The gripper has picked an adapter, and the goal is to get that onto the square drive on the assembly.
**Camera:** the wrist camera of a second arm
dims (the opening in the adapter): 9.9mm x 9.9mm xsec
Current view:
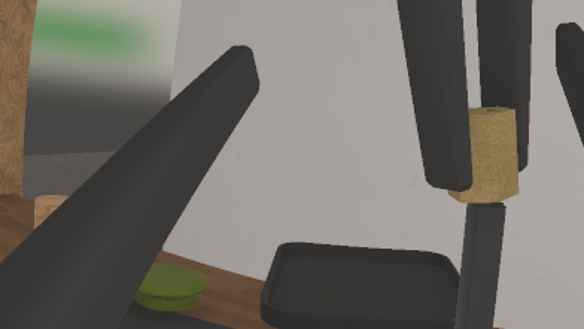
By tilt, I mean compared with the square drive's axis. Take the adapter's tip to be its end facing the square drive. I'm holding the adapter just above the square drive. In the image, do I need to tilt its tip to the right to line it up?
No

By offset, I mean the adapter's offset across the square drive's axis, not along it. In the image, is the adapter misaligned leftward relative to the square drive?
Yes

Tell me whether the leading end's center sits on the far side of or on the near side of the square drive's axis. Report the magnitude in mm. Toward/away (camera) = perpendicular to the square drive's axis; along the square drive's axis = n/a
Unclear from this view: somewhere between 9.0 mm to the near side and 2.0 mm to the far side. I'd look again from closer, or from another side.

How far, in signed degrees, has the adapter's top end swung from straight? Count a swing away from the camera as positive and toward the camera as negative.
-5°

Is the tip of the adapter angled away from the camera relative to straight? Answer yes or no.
yes

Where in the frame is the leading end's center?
(483, 194)

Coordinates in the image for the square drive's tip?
(486, 200)

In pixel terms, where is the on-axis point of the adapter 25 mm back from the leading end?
(479, 113)

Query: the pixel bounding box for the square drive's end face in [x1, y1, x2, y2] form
[470, 197, 503, 202]

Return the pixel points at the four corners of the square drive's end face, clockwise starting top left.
(470, 197), (493, 197), (503, 202), (480, 202)

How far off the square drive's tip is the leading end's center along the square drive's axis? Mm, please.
2.2 mm

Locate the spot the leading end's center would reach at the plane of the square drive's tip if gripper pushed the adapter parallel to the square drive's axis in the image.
(482, 201)
